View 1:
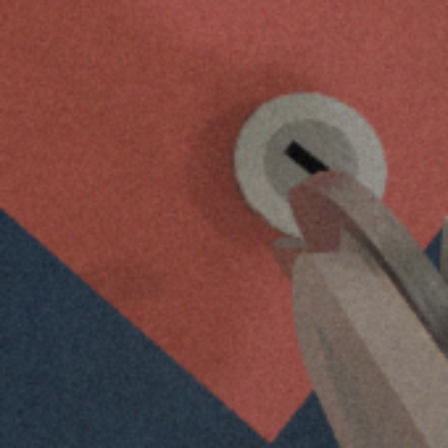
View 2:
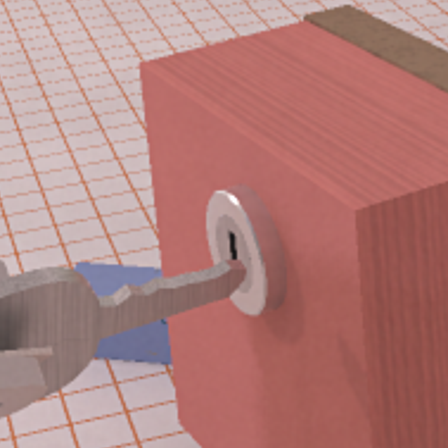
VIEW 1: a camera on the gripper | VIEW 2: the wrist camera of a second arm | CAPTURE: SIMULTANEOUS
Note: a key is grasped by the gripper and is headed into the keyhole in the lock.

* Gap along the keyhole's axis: 6 mm
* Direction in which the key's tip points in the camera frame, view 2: [0.88, -0.21, 0.42]
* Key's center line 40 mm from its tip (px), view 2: x=21, y=341
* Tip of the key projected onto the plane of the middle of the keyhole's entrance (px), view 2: x=272, y=260
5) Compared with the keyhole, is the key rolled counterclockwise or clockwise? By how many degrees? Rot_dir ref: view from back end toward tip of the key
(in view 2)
Clockwise, 20 degrees
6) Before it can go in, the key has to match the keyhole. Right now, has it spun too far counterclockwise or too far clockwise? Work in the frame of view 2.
clockwise
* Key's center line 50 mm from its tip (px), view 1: x=419, y=294
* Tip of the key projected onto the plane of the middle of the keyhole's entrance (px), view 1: x=277, y=263
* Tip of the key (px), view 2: x=242, y=269
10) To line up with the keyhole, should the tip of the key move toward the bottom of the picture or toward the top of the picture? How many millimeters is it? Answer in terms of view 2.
Up, 3 mm
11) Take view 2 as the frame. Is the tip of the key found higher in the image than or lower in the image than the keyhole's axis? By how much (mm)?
Lower, 3 mm
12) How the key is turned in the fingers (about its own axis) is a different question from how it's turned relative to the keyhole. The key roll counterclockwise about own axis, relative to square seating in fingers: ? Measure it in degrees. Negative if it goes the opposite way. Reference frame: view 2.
24
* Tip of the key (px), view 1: x=287, y=265
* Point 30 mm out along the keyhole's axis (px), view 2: x=80, y=302
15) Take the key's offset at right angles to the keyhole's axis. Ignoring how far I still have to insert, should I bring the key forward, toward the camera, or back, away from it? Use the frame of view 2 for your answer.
I should bring it back.
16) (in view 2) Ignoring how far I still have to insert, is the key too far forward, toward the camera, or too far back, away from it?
It's too far forward.
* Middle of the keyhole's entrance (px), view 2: x=234, y=253
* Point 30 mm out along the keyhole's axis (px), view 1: x=377, y=153
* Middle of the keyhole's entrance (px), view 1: x=311, y=164
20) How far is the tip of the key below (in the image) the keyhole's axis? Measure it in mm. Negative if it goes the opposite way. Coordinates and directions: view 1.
15
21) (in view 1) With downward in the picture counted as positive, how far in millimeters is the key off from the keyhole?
+15 mm
